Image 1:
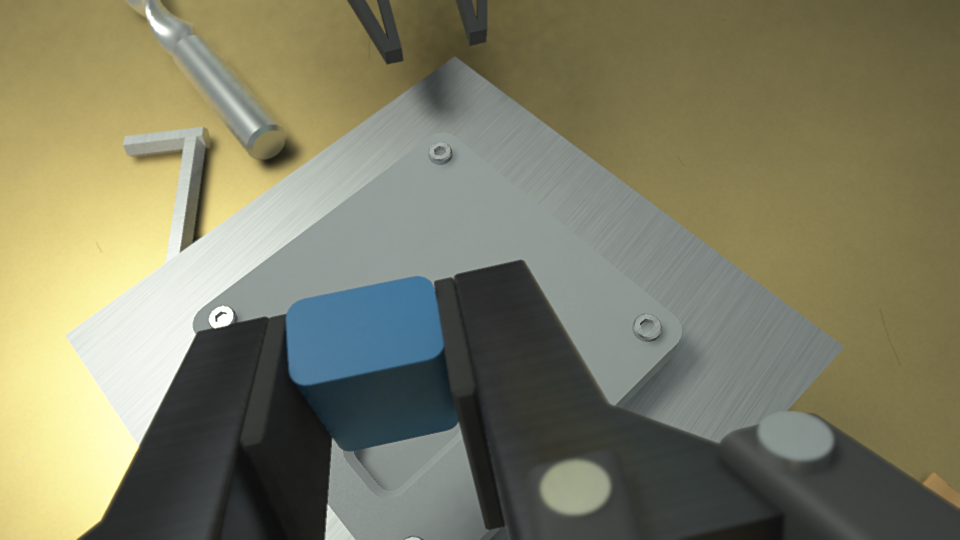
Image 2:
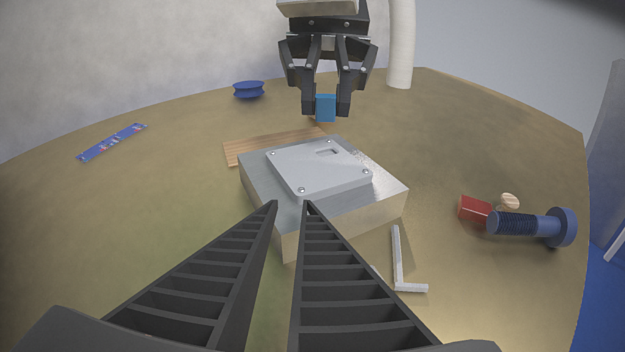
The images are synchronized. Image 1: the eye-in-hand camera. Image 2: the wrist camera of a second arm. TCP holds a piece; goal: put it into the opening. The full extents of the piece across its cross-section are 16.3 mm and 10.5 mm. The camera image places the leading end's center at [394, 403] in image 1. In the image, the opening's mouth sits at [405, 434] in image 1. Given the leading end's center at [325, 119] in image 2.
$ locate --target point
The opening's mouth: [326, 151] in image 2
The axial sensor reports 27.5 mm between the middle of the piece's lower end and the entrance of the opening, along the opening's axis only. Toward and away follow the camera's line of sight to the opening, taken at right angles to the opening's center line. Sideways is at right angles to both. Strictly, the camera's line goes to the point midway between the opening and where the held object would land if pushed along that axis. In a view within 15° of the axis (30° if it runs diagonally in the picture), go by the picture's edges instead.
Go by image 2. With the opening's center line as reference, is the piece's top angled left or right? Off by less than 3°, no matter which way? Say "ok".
ok
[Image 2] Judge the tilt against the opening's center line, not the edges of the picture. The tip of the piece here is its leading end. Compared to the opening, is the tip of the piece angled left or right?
Right.
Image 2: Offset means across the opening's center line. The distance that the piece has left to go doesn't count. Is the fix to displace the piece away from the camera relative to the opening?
No
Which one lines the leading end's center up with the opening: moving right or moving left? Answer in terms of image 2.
right
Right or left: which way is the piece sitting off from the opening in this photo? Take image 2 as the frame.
left
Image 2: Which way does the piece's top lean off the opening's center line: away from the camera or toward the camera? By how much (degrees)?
toward, 4°
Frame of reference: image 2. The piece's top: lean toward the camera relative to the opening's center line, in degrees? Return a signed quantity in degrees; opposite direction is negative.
4
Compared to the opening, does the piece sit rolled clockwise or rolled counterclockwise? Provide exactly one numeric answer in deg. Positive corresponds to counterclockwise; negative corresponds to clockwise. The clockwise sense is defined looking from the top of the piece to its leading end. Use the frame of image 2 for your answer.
-31
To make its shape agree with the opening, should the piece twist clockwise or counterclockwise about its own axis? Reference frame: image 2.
counterclockwise
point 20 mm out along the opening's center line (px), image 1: [382, 395]
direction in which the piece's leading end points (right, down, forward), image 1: [0.06, 0.54, 0.84]
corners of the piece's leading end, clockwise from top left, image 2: [315, 116], [335, 117], [335, 122], [315, 121]
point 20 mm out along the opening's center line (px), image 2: [327, 130]
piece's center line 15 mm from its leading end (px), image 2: [325, 102]
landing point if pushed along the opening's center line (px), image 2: [323, 148]
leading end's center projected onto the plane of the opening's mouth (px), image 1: [425, 455]
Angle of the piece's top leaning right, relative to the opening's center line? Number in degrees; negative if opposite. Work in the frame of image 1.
3
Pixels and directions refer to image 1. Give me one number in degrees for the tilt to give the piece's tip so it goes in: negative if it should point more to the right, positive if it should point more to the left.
-3°
